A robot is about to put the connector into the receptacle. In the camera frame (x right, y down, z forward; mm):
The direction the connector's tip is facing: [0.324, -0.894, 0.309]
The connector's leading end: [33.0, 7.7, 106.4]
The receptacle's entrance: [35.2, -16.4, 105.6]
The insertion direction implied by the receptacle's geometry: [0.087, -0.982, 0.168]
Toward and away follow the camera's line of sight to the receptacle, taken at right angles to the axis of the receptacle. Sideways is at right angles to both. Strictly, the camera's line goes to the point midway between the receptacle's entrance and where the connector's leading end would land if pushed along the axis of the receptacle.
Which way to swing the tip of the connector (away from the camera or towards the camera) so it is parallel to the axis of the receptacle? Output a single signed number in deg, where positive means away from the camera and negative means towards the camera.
-13
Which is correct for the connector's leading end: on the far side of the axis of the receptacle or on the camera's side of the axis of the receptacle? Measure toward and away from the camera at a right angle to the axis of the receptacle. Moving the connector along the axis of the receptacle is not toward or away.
Far side
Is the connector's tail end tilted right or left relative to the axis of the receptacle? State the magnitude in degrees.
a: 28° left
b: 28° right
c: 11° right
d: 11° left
d
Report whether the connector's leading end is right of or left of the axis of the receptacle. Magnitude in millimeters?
Left, 1.6 mm
